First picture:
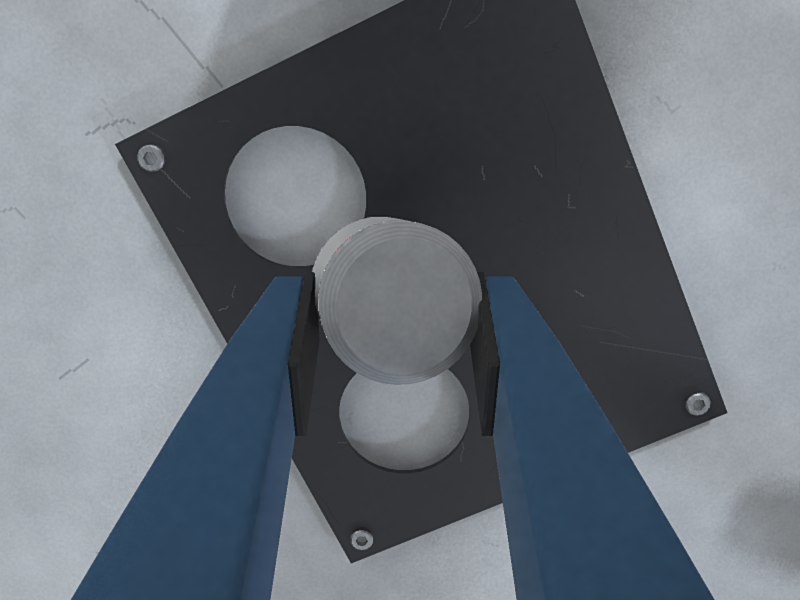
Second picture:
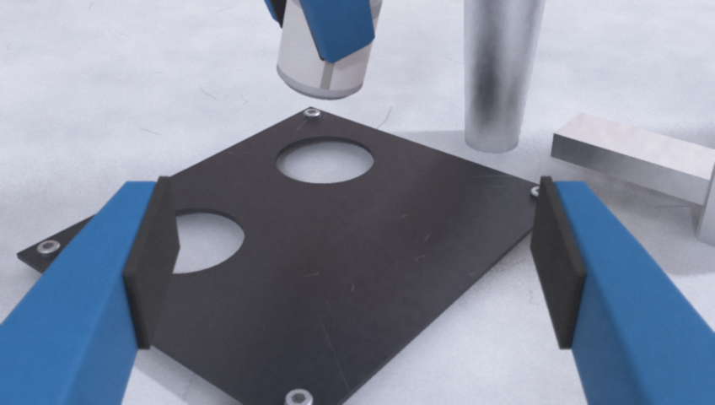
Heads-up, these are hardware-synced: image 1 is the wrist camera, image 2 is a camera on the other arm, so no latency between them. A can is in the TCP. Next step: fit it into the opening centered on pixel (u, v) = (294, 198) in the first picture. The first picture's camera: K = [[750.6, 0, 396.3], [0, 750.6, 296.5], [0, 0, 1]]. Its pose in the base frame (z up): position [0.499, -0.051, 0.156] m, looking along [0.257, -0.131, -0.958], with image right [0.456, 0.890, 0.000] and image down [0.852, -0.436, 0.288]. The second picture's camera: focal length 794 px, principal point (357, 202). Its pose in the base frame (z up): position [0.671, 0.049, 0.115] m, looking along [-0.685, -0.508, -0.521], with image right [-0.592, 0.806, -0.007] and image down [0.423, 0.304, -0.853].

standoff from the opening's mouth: 32.1 mm
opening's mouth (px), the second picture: (324, 158)
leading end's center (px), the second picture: (318, 81)
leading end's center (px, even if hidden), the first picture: (376, 283)
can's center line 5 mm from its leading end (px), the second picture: (322, 64)
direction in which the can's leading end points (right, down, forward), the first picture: [-0.16, -0.13, 0.98]
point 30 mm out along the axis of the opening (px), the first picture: (271, 228)
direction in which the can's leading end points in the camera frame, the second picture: [-0.20, 0.79, 0.57]
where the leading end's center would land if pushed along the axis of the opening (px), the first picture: (380, 240)
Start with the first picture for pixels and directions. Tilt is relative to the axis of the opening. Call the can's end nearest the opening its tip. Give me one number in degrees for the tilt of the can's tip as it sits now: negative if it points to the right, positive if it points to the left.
+9°
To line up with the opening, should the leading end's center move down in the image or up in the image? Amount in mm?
up, 8.6 mm
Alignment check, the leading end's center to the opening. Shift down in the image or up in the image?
up
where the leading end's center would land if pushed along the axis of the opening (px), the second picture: (322, 192)
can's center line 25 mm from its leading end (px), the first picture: (402, 304)
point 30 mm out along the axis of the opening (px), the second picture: (321, 61)
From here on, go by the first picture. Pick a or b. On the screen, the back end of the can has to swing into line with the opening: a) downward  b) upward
a
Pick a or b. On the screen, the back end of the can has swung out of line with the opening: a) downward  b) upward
b
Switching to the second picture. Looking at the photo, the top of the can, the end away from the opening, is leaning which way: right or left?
right
